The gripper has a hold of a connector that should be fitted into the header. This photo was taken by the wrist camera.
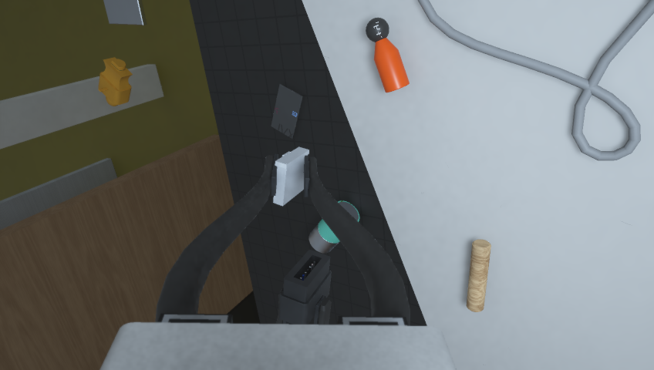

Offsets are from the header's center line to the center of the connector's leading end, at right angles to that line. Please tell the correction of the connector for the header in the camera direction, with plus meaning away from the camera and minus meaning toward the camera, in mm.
-5.6 mm
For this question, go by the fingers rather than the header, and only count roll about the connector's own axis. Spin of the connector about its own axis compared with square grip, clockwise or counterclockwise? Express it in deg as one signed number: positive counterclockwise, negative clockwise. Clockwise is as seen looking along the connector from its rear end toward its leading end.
-27
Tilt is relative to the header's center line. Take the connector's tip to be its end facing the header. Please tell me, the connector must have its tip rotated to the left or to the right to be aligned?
To the right.
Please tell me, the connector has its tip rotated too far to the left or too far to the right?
Too far to the left.
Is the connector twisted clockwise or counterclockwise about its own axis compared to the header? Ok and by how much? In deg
0°
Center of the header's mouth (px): (308, 267)
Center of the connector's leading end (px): (288, 196)
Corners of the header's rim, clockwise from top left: (312, 254), (322, 258), (303, 280), (293, 277)
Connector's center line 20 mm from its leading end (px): (292, 156)
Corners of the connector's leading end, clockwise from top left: (273, 203), (294, 187), (303, 190), (282, 206)
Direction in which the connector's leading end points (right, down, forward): [-0.12, 0.89, 0.44]
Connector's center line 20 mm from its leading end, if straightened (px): (291, 156)
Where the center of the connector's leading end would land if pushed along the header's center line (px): (285, 258)
